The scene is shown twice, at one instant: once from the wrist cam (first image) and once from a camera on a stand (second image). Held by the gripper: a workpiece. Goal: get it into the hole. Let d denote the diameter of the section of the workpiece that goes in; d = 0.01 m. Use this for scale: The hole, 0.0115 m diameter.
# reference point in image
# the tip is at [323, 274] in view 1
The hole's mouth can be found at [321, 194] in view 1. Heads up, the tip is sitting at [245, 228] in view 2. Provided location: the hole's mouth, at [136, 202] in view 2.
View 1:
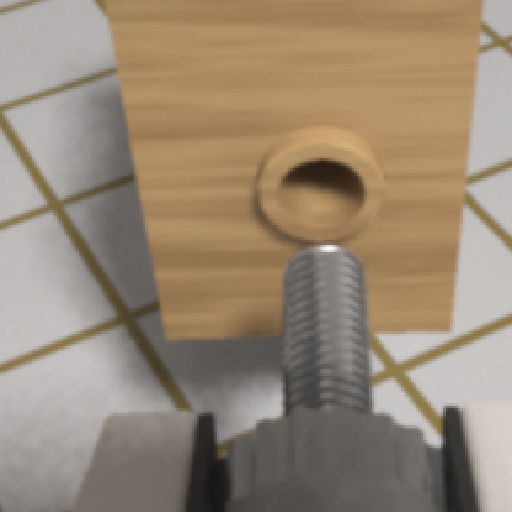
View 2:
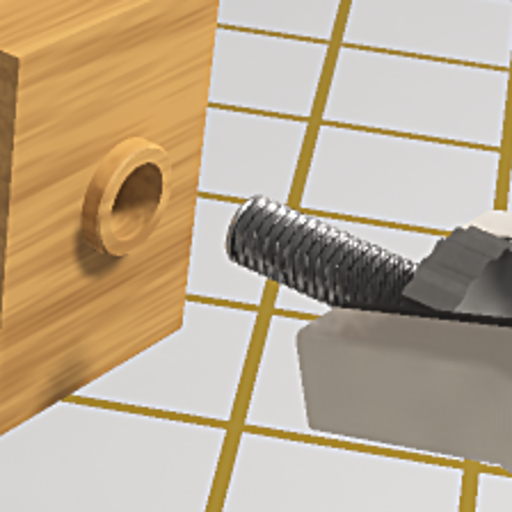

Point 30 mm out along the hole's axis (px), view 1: [325, 370]
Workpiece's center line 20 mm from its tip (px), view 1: [327, 406]
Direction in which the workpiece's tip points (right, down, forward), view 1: [-0.01, -0.80, 0.60]
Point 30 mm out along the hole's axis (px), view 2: [316, 283]
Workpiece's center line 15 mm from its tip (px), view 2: [339, 270]
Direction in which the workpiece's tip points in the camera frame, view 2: [-0.78, -0.39, 0.49]
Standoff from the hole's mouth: 18.0 mm
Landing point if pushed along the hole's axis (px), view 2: [139, 180]
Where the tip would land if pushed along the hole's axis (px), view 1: [321, 174]
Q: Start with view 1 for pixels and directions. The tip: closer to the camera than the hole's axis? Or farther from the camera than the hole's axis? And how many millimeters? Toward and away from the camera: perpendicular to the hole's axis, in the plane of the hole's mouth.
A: 3.3 mm closer
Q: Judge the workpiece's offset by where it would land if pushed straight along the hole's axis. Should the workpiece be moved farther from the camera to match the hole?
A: Yes
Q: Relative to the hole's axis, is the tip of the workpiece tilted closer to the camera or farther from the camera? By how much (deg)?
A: 0°
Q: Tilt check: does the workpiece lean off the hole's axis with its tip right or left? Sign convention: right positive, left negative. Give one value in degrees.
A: 0
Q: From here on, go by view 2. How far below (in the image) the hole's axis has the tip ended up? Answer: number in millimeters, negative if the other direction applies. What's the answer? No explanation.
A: -2.8
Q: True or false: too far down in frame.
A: False
